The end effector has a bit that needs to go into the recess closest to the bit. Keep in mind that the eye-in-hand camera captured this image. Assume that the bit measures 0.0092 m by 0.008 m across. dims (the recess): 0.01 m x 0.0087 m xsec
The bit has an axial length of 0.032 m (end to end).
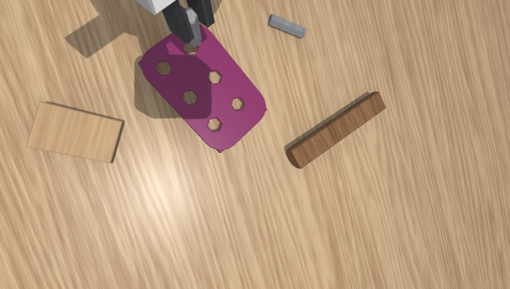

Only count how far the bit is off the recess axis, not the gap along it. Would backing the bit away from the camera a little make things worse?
No
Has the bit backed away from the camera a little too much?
No
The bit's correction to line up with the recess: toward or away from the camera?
Away
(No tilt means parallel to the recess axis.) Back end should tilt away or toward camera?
away
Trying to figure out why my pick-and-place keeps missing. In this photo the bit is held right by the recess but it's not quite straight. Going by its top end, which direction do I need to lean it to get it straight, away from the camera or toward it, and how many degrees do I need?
Away from the camera, 6°
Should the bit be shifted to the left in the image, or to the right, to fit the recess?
It should be shifted to the left.
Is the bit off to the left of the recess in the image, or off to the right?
It's off to the right.
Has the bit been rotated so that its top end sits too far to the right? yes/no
no
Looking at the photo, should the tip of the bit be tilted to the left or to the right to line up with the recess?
To the left.
